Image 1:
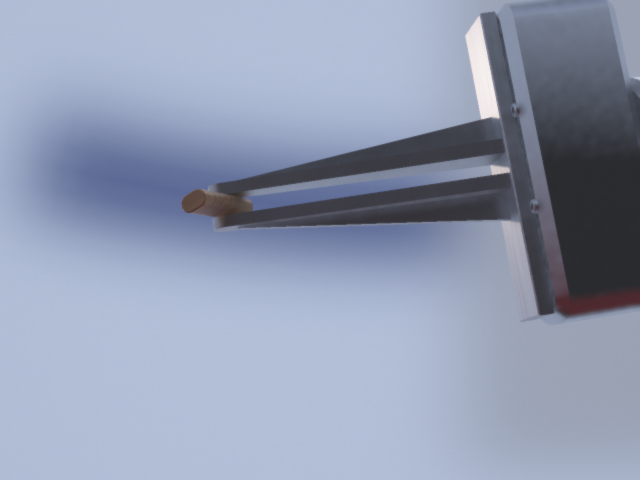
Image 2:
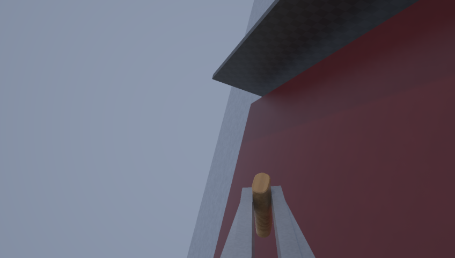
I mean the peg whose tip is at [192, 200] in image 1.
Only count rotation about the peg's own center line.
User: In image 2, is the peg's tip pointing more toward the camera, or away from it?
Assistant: away

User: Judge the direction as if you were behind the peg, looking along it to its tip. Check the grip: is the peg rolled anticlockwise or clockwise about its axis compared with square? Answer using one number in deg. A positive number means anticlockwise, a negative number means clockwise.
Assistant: -16
